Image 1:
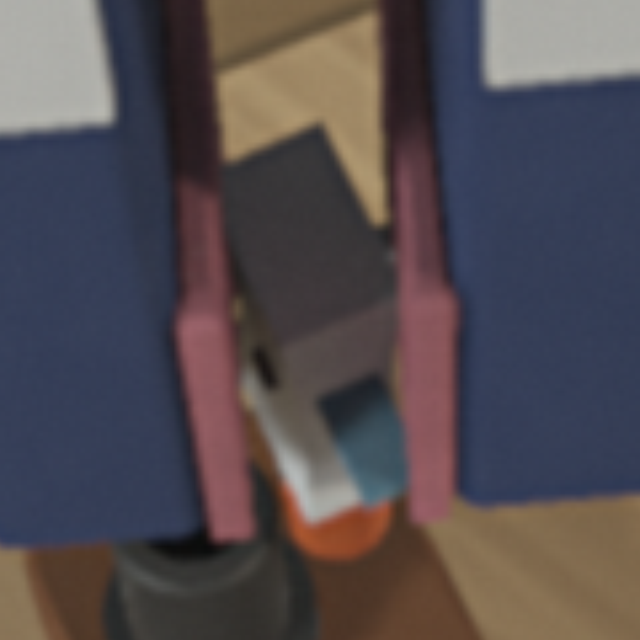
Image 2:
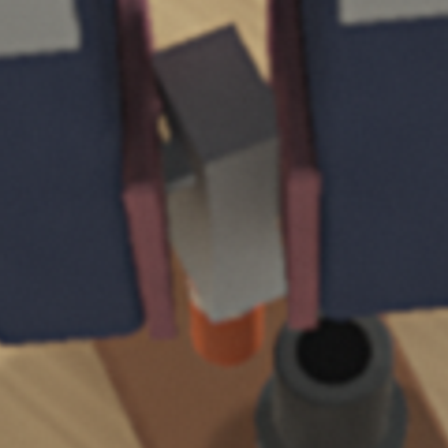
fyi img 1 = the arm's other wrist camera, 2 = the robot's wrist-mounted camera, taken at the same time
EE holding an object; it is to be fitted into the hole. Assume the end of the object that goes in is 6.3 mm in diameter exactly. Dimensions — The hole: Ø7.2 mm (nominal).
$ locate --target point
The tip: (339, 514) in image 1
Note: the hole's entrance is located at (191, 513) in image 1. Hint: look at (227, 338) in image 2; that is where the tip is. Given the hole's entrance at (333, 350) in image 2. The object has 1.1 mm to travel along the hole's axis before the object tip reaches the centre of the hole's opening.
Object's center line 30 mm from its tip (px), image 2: (220, 123)
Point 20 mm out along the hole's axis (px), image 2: (338, 232)
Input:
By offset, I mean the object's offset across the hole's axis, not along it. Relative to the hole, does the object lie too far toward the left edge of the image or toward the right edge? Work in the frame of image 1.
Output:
It lies too far toward the right edge.
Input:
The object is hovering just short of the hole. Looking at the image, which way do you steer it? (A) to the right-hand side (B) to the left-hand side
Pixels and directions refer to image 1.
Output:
B
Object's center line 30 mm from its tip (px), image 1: (306, 268)
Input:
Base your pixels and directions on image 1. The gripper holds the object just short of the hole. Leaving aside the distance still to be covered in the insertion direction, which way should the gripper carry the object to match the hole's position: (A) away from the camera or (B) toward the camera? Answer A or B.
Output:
A
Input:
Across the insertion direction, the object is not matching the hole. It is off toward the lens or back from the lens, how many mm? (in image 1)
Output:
Toward the lens, 2 mm.
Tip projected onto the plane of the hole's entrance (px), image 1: (340, 522)
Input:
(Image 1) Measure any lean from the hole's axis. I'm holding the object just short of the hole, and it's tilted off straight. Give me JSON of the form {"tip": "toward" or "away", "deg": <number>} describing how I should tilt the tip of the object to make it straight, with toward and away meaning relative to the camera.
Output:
{"tip": "toward", "deg": 4}
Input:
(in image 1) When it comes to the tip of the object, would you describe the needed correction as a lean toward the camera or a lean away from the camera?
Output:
Toward
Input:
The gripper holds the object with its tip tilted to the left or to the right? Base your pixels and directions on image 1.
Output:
The tip is tilted to the right.
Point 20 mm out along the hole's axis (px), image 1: (159, 341)
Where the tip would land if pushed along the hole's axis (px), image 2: (228, 343)
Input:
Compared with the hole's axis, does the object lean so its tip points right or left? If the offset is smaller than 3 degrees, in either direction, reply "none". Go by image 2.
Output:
none
